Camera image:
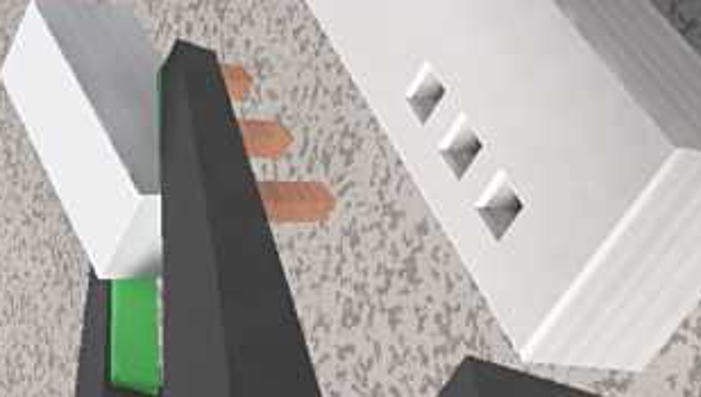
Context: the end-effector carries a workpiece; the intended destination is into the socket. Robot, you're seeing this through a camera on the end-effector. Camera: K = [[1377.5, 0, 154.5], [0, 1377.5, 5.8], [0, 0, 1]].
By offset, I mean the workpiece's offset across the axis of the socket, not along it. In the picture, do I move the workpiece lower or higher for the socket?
Move it higher in the picture.
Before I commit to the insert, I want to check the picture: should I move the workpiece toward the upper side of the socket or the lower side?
Move it toward the upper side in the picture.
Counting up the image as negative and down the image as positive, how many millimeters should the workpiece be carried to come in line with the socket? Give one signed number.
-3.1 mm
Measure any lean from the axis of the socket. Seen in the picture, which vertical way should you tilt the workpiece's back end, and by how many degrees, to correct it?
Up, 4.9°
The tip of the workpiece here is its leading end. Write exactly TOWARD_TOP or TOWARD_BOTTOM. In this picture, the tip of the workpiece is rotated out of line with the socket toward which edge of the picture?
TOWARD_TOP
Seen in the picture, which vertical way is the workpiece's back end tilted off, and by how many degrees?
Down, 4.9°
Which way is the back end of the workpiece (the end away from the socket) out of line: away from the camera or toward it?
Toward it
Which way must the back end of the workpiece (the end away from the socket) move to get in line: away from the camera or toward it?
Away from the camera
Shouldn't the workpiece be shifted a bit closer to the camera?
Yes
